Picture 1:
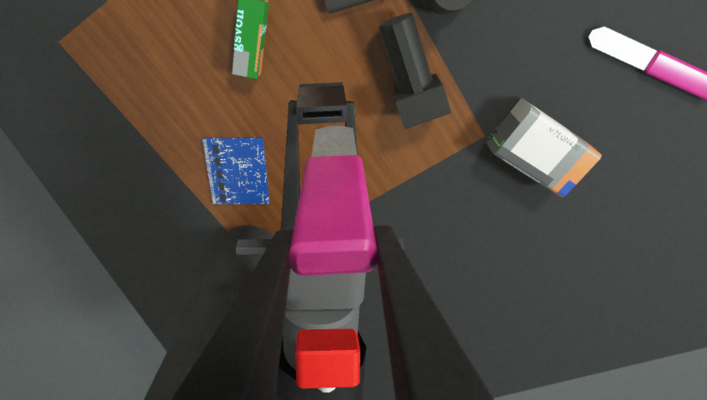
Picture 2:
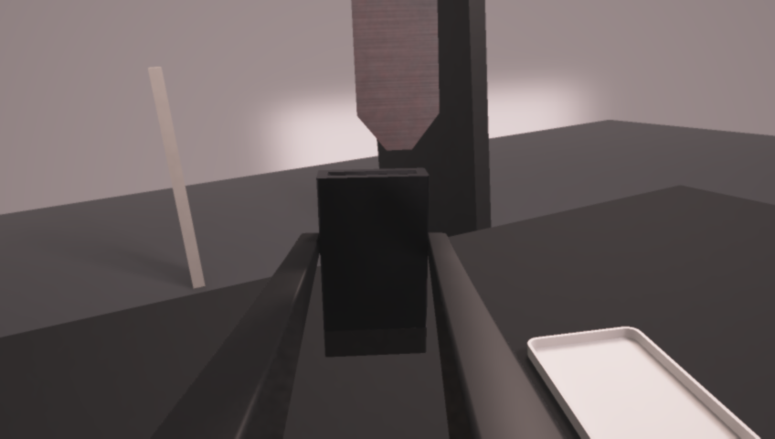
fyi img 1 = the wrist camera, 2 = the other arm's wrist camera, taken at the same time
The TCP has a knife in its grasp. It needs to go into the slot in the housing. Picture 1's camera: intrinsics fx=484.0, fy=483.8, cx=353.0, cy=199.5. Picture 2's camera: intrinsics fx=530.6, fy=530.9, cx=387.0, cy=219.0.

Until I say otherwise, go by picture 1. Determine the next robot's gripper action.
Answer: Swing the knife's back end 6 degrees further from the camera, pivoting on its tip. Shift the knife 6 mm to the left and 4 mm nearer to the camera. Then guide it straight in.
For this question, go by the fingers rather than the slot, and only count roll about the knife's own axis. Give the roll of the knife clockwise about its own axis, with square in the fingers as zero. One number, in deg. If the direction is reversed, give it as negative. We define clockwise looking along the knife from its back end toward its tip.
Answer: 0
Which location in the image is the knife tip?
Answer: (334, 126)
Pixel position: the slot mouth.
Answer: (321, 114)
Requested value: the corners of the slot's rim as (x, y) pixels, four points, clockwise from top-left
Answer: (302, 113), (341, 111), (341, 116), (302, 118)
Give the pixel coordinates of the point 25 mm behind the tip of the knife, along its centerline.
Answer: (334, 139)
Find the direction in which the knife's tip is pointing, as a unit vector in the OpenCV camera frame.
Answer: [-0.03, -0.38, 0.92]
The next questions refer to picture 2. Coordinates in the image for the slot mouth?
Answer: (372, 172)
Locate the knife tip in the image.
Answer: (399, 149)
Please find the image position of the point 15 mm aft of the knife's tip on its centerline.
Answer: (396, 82)
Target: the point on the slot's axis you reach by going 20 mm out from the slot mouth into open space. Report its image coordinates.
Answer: (371, 87)
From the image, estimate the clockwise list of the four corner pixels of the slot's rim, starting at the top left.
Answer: (330, 172), (413, 170), (414, 173), (330, 175)
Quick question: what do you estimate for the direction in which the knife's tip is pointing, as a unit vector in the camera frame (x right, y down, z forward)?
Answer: [0.04, 0.98, 0.20]
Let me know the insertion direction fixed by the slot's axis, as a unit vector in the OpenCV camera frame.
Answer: [0.01, 0.95, 0.30]
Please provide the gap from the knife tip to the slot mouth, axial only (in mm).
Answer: 6 mm
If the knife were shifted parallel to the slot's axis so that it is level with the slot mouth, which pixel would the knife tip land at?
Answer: (399, 176)
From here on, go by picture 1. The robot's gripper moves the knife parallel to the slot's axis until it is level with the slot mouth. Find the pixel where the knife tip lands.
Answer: (334, 122)
